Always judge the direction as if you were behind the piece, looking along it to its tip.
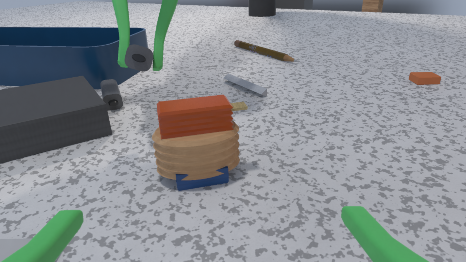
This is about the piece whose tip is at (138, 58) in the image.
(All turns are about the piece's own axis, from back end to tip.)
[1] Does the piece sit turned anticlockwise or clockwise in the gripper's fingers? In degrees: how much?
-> anticlockwise, 10°
